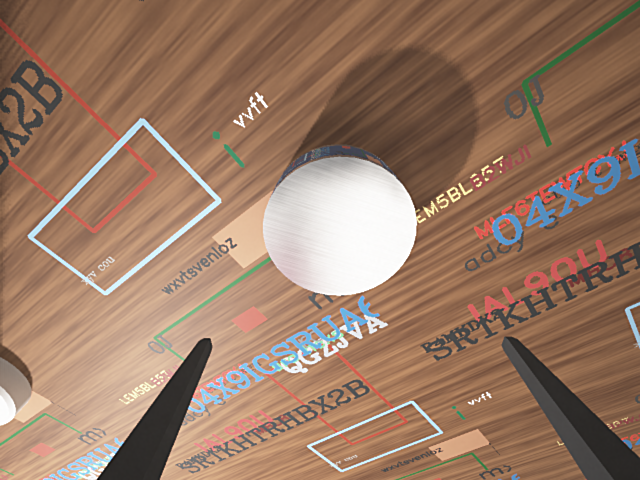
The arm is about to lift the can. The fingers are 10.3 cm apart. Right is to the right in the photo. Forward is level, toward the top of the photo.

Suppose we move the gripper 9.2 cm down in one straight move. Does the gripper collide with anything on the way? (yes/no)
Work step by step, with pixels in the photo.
Path of the gripper's tip: (355, 341) to (342, 230)
Height above the table: 10.7 cm to 1.6 cm
Nothing is in the way.
Answer: no

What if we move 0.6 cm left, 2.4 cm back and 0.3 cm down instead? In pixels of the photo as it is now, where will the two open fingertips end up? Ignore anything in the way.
(210, 380) and (467, 379)

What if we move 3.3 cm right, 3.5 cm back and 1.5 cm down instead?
(306, 375) and (537, 374)

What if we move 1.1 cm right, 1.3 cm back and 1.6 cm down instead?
(254, 336) and (498, 335)

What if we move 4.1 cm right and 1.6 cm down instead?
(325, 312) and (584, 310)
